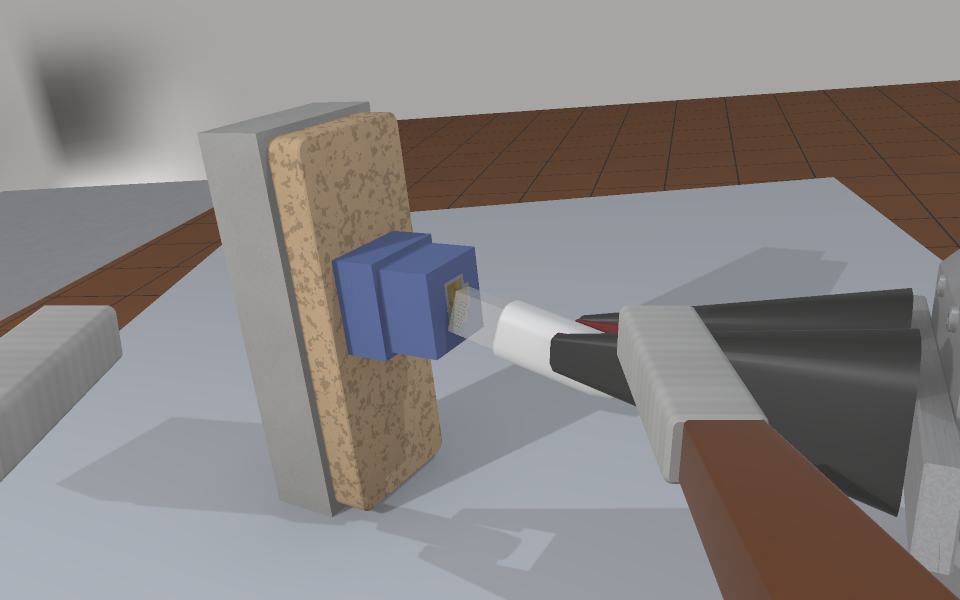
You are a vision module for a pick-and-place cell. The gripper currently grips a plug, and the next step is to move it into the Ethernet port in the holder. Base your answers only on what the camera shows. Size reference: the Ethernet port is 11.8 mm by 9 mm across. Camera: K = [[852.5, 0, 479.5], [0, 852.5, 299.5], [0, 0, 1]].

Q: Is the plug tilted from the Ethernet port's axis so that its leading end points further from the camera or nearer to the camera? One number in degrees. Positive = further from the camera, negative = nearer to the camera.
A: -7

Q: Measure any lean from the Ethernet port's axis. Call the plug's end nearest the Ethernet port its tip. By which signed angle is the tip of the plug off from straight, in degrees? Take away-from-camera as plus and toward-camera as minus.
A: -7°

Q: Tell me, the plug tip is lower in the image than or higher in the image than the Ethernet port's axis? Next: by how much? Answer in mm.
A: lower, 1.5 mm

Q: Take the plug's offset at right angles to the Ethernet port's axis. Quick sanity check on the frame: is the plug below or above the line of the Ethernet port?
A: Below

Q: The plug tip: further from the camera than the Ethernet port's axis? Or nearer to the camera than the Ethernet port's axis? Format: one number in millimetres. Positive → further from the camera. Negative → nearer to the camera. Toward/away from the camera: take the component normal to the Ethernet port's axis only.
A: -1.7

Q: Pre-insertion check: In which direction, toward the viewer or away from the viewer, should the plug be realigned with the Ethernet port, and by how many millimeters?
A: Away from the viewer, 1.7 mm

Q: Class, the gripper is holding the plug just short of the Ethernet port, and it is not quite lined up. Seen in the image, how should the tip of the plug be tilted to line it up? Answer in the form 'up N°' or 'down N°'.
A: down 13°

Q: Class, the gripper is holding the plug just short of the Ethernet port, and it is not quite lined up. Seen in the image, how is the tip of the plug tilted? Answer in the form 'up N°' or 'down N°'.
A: up 13°

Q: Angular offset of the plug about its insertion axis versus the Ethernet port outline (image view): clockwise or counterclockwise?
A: clockwise

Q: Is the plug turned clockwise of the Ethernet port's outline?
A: Yes.
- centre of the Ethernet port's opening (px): (456, 302)
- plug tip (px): (457, 308)
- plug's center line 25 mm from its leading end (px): (539, 340)
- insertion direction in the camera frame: [-0.84, -0.11, 0.53]
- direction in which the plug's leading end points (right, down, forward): [-0.85, -0.33, 0.41]
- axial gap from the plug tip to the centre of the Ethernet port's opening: 1.7 mm
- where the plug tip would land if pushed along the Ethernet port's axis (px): (452, 307)
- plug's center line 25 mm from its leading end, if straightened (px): (538, 319)
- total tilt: 15°
